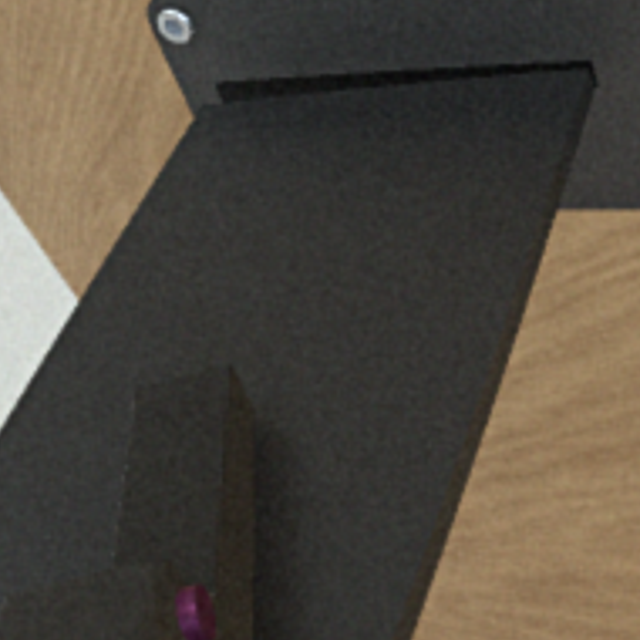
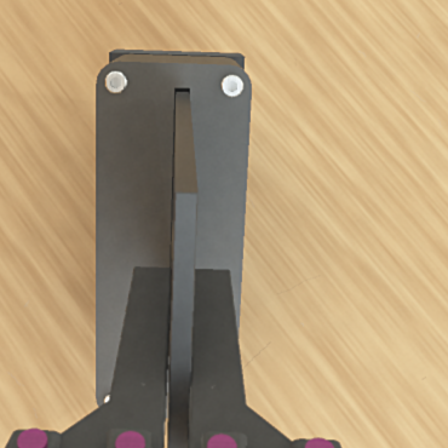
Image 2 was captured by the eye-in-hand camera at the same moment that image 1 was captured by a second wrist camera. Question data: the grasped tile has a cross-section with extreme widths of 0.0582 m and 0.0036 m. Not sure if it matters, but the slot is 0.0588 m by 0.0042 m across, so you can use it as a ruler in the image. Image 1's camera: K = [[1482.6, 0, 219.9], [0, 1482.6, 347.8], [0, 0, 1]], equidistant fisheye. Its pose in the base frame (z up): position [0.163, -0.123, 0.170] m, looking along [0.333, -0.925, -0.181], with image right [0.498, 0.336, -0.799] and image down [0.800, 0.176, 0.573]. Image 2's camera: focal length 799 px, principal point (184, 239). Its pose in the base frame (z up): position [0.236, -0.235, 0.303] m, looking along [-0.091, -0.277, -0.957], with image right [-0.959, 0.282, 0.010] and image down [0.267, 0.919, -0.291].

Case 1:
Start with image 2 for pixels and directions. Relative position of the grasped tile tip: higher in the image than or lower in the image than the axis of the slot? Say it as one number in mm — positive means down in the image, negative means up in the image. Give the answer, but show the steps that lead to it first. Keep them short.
Tip at (179, 197), slot at (179, 194)
Gap along the axis ≈ 3.3 mm
Pushed straight in, it lands at (179, 194)
Its miss has a component of 0.8 px down in the image
Scale that way ≈ 3.49 px/mm
Offset = 0.8 / 3.49 = 0.2 mm
=> 0.2
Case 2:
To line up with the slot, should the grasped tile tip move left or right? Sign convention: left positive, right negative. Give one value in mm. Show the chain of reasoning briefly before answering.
Tip at (179, 197), slot at (179, 194)
Gap along the axis ≈ 3.3 mm
Pushed straight in, it lands at (179, 194)
Its miss has a component of 0.3 px right
Scale that way ≈ 3.57 px/mm
Offset = 0.3 / 3.57 = 0.1 mm
=> 0.1
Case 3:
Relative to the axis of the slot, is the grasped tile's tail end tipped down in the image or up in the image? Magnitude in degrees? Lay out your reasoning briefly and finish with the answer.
Tip at (179, 197)
50 mm back along its center line: (179, 264)
If it were straight, that would be at (176, 248)
The difference has a component of 15.9 px down in the image
At about 4.41 px/mm, that's 15.9 / 4.41 = 3.6 mm
Its tail end leans asin(3.6 / 50) = 4° that way, so its tip points up in the image
=> down, 4°
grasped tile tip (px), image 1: (388, 96)
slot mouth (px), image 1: (395, 82)
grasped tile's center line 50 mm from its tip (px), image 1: (263, 350)
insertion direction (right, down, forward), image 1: [0.42, -0.71, 0.57]
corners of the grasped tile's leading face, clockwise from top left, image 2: (175, 91), (189, 92), (182, 294), (170, 293)
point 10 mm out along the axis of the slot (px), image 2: (178, 202)
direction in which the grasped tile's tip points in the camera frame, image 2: [-0.01, -0.34, 0.94]
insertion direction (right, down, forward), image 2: [0.01, -0.27, 0.96]
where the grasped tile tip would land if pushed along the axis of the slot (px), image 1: (396, 82)
